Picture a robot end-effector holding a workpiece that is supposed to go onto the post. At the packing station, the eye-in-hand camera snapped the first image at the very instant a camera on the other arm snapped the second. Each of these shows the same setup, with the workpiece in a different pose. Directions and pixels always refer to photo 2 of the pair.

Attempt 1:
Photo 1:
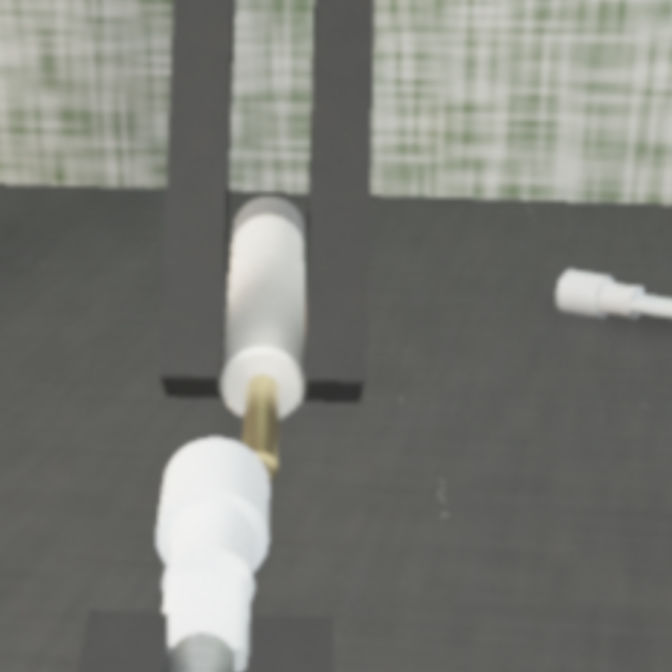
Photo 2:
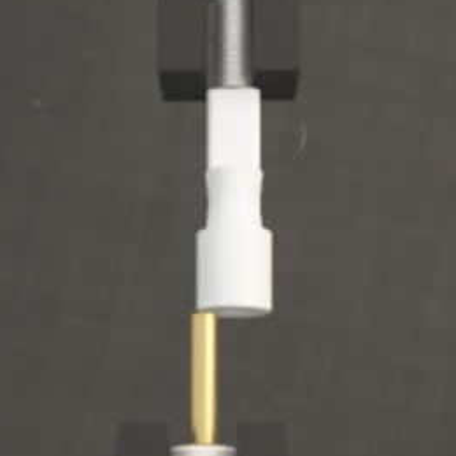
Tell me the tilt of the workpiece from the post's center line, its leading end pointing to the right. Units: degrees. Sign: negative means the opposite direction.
0

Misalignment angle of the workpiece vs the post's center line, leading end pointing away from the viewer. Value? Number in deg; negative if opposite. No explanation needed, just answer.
3

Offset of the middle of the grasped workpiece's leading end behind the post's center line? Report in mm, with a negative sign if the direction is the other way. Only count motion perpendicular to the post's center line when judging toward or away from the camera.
2

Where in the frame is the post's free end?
(203, 312)

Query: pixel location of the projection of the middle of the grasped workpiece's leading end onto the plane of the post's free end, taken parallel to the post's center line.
(234, 314)

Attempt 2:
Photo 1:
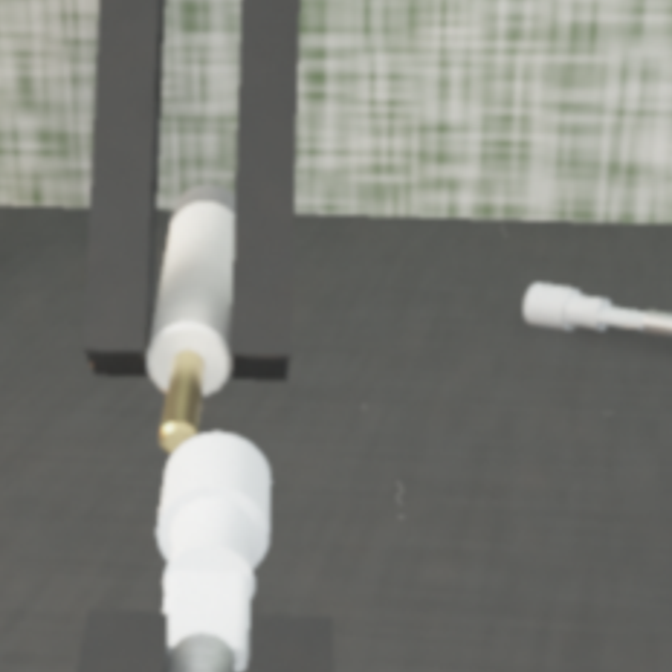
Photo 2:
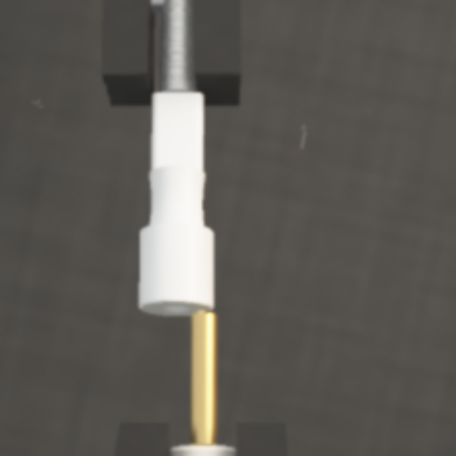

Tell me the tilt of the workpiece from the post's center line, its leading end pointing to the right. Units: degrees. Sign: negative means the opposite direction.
0

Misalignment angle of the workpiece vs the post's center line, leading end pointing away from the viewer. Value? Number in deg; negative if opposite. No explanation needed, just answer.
0

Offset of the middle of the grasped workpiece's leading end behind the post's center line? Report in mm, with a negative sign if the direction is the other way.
5

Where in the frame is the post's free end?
(203, 312)

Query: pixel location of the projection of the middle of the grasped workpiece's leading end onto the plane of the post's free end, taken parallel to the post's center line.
(176, 317)
